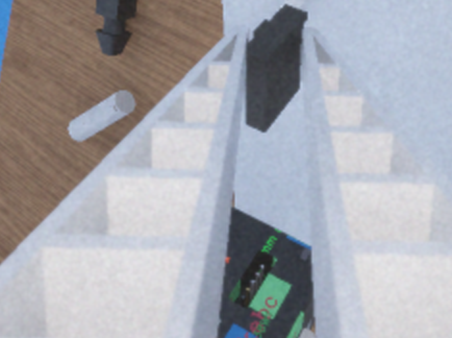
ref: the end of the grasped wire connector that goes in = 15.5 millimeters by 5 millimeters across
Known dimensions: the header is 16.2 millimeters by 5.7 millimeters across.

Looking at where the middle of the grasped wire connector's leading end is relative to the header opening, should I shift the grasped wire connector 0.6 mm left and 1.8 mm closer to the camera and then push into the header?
No. Swing the grasped wire connector's rear end 3 degrees right and 3 degrees farther from the camera, pivoting on its leading end. Twist it 2 degrees counterclockwise, as seen from its rear end. Then make that move, and slide it straight in.
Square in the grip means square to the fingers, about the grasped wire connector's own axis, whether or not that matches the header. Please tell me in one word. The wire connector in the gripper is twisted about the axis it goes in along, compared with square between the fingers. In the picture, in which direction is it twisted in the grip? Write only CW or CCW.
CW
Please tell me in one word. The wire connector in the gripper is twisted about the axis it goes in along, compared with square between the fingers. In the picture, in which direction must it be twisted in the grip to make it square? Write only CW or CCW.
CCW
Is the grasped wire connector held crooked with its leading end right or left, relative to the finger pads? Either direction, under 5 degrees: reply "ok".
ok
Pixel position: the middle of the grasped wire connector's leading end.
[273, 106]
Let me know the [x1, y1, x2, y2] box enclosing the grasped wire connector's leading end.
[244, 80, 300, 134]
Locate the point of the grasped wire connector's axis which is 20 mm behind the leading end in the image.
[275, 36]
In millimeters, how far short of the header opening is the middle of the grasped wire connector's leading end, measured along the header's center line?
59.1 mm
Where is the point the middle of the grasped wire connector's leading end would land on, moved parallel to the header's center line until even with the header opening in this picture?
[256, 272]
